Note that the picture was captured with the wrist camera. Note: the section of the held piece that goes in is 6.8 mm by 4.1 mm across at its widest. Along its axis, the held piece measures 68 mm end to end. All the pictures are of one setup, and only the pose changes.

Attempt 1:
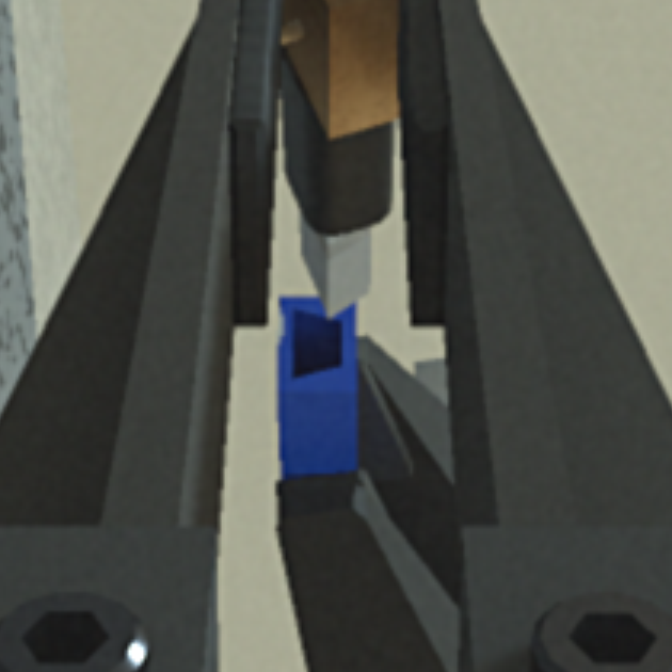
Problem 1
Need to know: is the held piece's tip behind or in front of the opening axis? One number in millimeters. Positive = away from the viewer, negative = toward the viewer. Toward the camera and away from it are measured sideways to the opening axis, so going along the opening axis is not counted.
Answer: -1.4

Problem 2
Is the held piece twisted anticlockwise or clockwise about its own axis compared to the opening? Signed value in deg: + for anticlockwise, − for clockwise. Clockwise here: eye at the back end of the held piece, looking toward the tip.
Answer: +20.3

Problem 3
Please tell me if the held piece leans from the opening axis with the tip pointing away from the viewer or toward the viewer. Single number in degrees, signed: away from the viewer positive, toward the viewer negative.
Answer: 0.0

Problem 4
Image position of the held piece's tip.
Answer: (337, 280)

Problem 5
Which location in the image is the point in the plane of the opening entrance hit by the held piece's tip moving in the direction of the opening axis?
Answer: (337, 357)

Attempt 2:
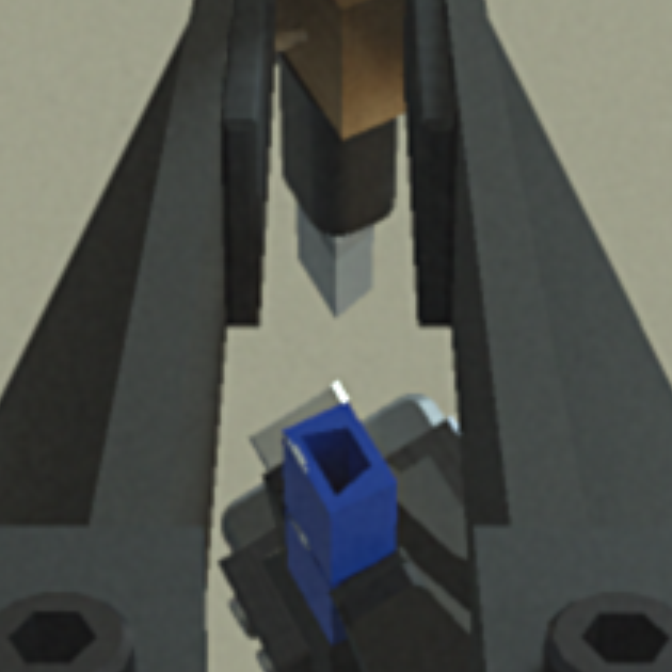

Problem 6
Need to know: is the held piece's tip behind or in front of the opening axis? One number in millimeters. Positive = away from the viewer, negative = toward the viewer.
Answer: +0.1

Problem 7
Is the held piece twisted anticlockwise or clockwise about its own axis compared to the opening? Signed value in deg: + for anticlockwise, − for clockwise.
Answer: 0.0

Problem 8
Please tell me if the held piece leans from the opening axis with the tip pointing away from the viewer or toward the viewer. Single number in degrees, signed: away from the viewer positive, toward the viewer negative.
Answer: -0.1

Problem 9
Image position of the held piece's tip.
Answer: (338, 280)

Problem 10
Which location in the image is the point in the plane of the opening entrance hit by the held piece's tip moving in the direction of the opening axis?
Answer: (339, 455)

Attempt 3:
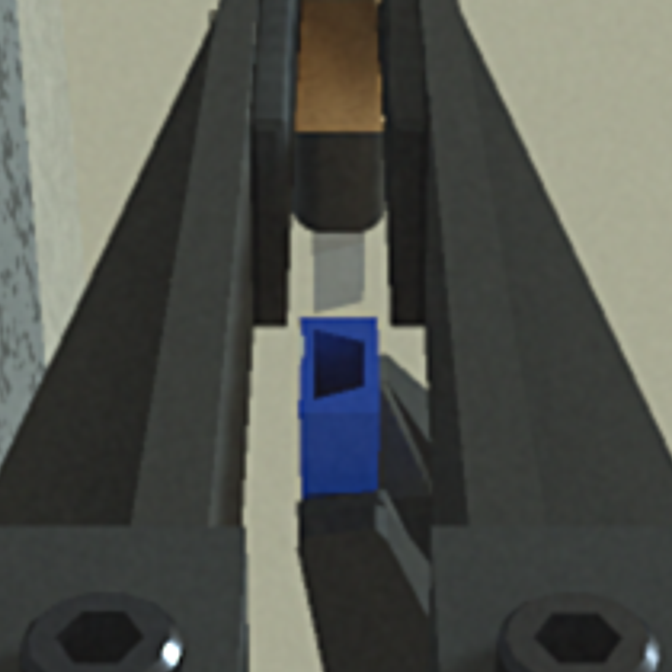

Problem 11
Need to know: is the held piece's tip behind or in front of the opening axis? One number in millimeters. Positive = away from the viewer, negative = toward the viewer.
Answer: 0.0

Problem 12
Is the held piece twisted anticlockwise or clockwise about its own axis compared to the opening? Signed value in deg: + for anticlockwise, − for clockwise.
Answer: 0.0

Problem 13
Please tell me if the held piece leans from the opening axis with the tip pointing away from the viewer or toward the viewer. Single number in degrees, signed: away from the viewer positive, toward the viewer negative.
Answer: 0.0

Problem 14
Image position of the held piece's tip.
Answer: (338, 280)

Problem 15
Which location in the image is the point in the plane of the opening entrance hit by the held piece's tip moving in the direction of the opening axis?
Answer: (338, 364)

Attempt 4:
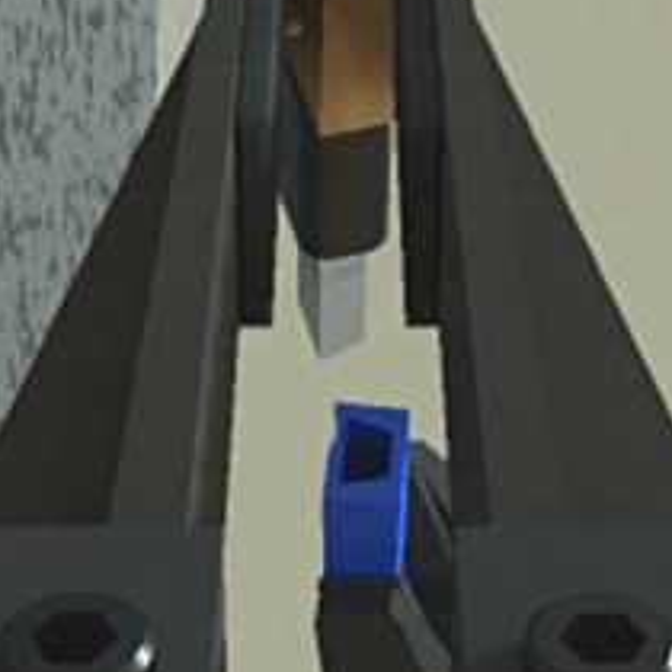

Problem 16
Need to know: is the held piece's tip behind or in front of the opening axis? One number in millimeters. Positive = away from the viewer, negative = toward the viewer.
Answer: -2.4

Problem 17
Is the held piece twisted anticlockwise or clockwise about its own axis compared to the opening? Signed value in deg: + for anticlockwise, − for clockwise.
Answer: +22.6

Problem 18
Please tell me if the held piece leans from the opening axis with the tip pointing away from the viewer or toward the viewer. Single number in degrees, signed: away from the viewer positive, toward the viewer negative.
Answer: -8.1

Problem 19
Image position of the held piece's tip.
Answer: (332, 327)

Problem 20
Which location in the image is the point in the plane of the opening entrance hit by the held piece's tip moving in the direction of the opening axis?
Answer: (333, 476)

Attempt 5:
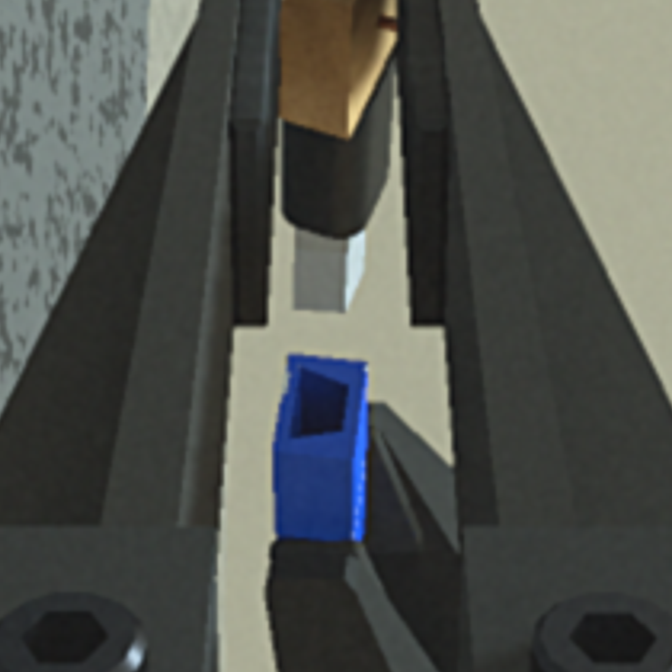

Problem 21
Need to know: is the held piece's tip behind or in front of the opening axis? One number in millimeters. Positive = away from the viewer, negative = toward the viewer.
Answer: +4.7

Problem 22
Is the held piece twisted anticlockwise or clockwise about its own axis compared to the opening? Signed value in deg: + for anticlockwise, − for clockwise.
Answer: -12.9

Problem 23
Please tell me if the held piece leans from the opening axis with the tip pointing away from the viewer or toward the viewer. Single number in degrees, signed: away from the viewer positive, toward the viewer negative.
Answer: +0.3

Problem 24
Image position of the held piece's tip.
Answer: (330, 286)

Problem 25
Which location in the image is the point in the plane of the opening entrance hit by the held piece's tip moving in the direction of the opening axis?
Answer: (330, 359)

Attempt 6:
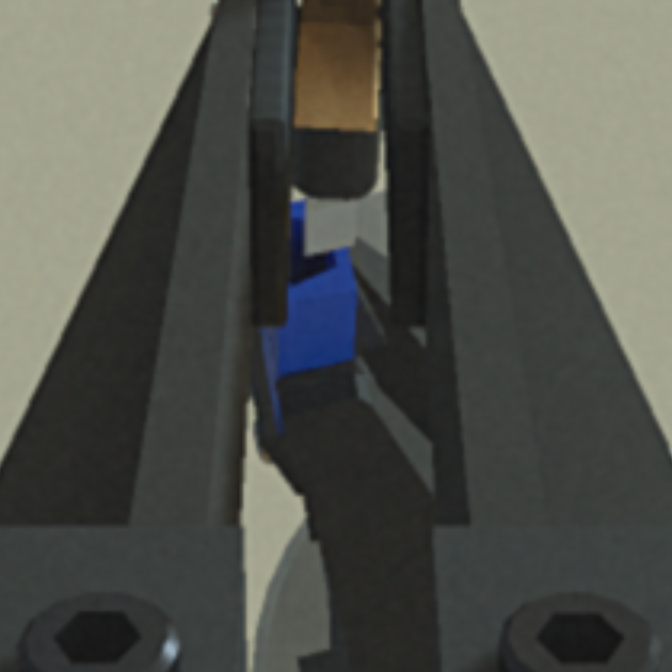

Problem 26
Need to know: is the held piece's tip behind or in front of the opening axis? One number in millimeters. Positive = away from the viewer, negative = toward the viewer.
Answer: -2.1

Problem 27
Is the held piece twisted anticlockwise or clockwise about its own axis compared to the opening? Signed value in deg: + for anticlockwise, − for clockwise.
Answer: -14.0

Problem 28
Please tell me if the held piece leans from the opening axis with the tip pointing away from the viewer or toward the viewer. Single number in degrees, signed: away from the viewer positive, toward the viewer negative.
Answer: +3.1

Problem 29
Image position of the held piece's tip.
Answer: (332, 221)

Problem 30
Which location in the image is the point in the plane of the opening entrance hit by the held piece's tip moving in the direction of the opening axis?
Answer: (330, 269)

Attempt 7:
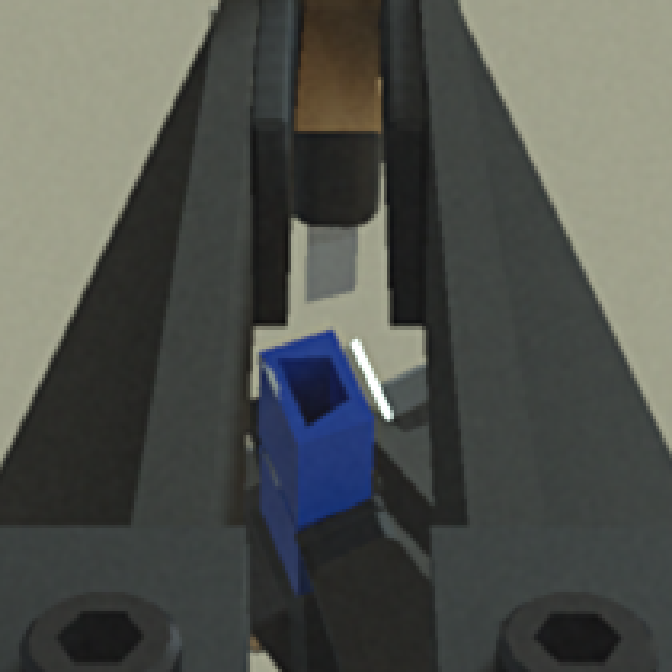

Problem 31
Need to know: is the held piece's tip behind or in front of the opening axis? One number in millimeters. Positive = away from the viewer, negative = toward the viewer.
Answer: +4.2

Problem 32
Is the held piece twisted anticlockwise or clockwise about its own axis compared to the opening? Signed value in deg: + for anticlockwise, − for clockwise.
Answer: -21.3

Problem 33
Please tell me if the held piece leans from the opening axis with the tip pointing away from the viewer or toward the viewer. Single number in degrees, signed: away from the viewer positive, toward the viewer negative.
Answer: +2.2

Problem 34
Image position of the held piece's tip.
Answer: (330, 269)

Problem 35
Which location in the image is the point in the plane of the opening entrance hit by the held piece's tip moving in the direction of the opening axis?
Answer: (328, 344)

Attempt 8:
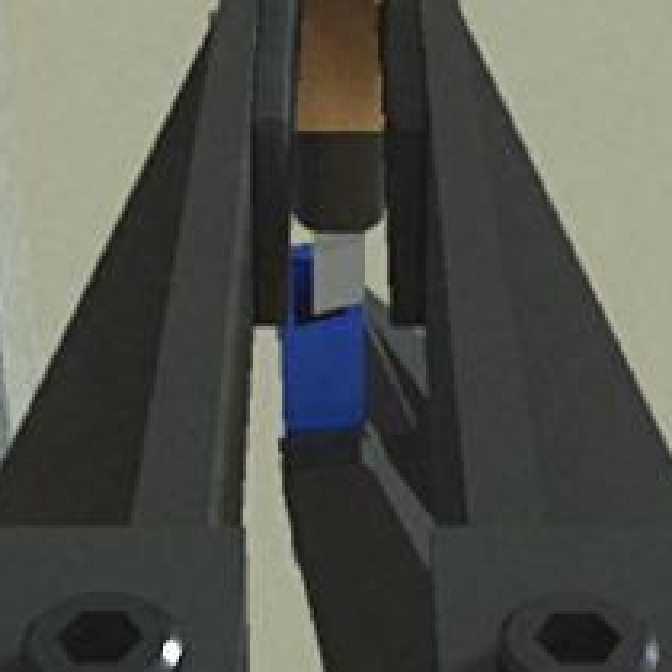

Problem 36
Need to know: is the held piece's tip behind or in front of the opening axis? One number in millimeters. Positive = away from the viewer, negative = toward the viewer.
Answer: -1.4

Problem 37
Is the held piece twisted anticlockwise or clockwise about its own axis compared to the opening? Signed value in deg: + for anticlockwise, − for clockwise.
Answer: -2.4

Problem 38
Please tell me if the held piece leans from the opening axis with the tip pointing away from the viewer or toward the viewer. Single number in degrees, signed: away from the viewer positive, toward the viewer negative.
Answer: 0.0

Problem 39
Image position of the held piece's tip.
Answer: (338, 280)

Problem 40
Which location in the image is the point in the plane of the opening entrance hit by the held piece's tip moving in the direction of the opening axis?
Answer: (338, 305)
